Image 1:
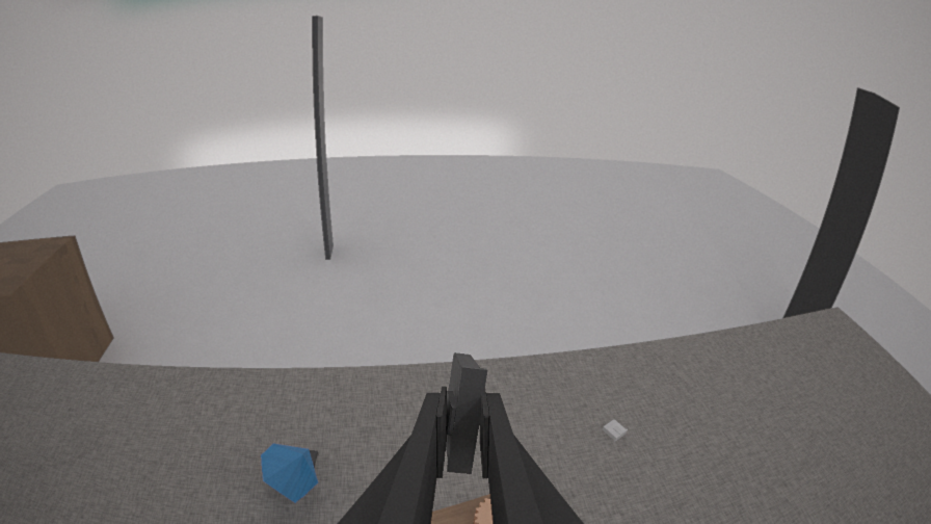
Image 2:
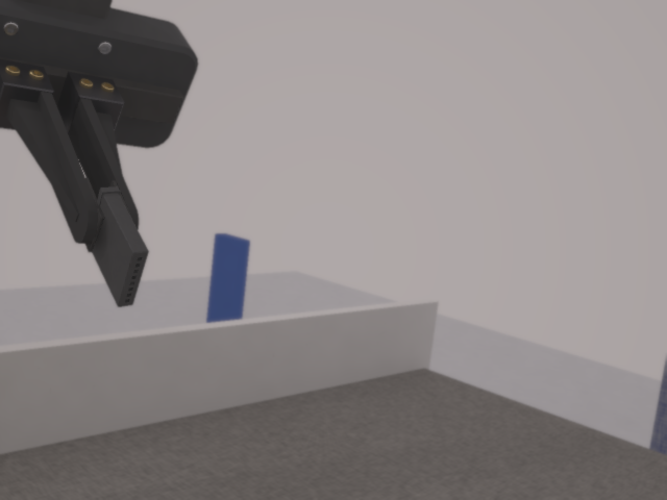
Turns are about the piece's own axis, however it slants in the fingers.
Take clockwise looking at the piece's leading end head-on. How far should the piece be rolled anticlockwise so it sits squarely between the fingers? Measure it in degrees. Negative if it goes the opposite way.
-8

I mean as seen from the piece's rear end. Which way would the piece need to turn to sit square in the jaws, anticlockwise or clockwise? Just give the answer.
anticlockwise

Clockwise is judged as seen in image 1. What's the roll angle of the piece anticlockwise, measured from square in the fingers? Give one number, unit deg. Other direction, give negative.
-8
